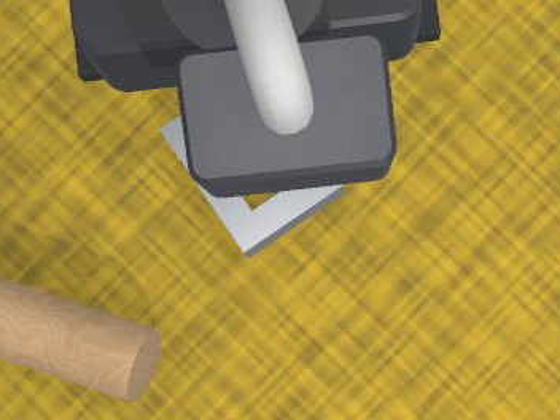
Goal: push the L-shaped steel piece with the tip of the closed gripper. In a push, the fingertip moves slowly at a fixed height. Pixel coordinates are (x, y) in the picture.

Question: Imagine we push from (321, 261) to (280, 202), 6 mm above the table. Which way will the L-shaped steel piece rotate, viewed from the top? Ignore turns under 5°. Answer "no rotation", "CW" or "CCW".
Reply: CCW
